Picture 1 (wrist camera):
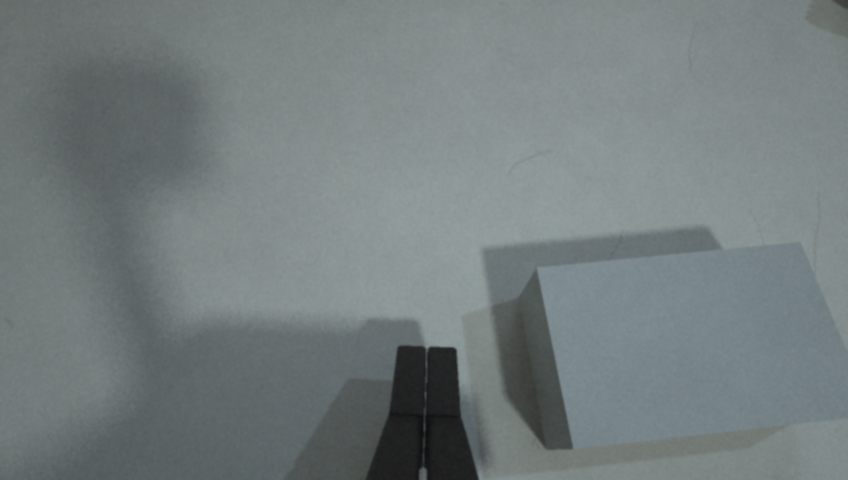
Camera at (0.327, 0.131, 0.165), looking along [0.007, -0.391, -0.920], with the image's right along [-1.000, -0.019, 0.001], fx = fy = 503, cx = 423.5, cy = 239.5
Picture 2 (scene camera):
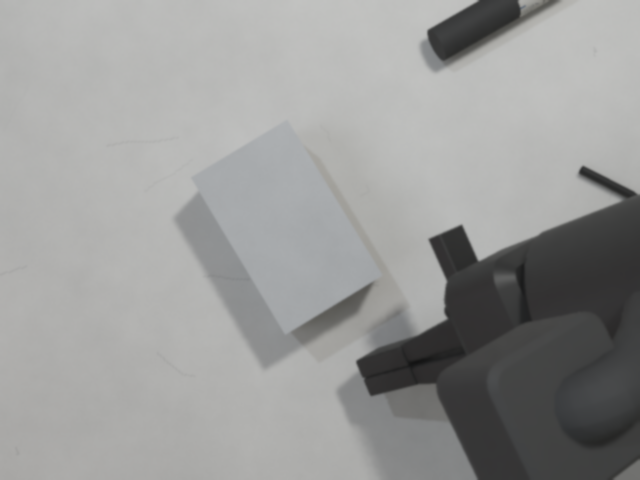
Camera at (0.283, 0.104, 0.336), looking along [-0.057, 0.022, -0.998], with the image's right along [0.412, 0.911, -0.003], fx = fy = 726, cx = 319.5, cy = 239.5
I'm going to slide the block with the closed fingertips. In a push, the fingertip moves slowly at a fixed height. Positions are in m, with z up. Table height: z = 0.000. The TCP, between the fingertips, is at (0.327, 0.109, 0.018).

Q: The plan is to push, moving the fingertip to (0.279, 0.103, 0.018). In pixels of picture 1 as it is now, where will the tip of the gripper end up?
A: (591, 353)

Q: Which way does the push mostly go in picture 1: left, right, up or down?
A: right

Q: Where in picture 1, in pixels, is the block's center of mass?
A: (670, 347)

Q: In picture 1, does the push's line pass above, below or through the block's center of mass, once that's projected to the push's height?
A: Through it

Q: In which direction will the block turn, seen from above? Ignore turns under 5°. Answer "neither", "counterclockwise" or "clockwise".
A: neither
